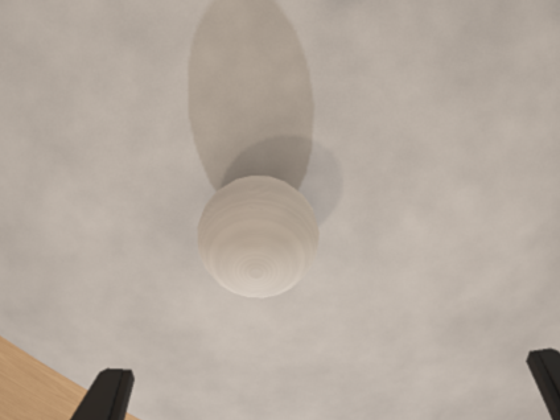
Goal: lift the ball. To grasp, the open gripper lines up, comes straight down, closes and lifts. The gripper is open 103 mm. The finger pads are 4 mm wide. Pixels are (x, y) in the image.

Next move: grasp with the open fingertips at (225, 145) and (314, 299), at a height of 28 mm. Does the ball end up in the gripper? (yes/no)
yes
